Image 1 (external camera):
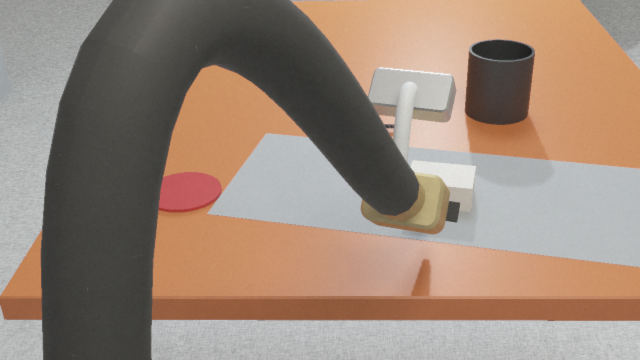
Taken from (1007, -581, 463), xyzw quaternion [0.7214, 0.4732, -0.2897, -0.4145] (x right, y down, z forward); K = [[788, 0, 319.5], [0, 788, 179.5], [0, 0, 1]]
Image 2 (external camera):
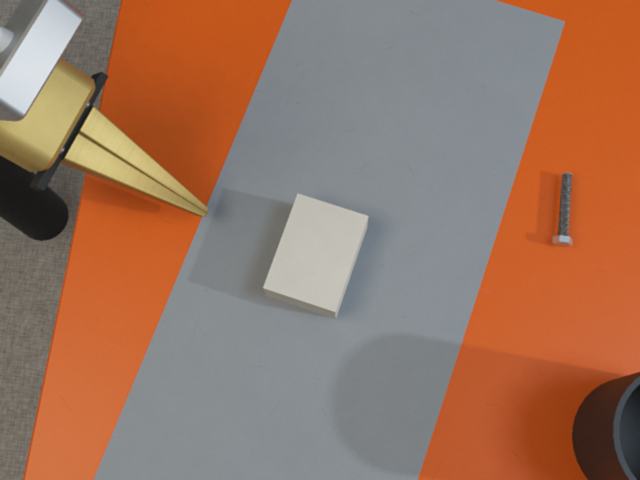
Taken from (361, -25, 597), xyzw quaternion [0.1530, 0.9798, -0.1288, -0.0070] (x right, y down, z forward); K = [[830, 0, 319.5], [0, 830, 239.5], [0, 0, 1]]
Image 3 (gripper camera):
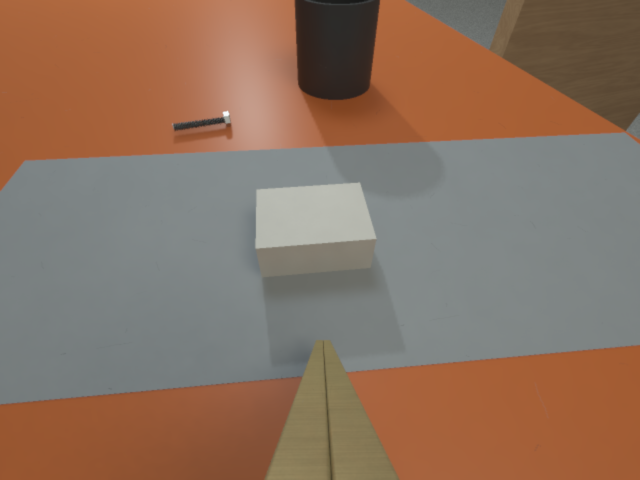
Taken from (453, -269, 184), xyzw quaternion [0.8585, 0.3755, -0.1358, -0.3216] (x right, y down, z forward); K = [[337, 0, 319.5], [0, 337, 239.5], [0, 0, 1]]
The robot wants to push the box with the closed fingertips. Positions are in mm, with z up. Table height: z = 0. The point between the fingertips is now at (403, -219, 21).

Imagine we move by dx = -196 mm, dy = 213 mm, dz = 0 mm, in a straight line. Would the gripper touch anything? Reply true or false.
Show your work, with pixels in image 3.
Path of the gripper's tip: (322, 346) to (342, 85)
Height above the table: 21 mm to 21 mm
After 60 mm, a finger hits the box at (326, 249).
Answer: true
